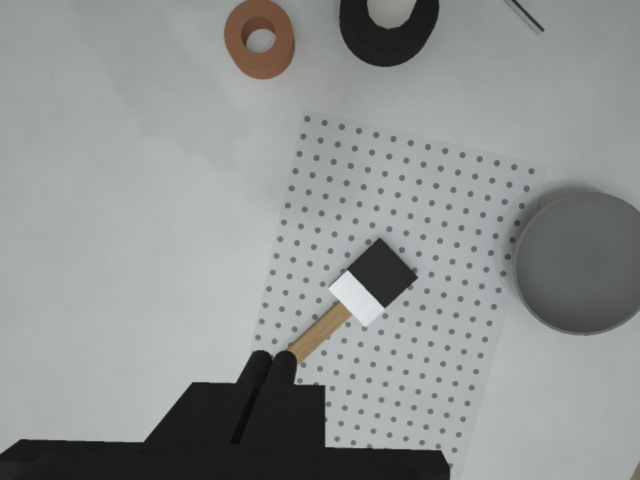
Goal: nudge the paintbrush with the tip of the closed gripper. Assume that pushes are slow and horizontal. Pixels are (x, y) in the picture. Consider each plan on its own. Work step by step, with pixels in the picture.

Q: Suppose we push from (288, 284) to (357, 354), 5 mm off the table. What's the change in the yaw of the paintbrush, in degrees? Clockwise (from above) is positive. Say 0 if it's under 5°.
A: Center of mass: (344, 308)
Looking along the push, its line passes 24 mm right of the center of mass.
Pushing on the right turns it counterclockwise.
Answer: -40

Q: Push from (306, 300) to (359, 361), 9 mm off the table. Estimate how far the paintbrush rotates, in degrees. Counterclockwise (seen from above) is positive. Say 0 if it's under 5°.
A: Center of mass: (344, 308)
Looking along the push, its line passes 23 mm right of the center of mass.
Pushing on the right turns it counterclockwise.
Answer: 42

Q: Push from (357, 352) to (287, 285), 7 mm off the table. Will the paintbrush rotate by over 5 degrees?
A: Center of mass: (344, 308)
Looking along the push, its line passes 23 mm left of the center of mass.
Pushing on the left turns it clockwise.
Answer: Yes.
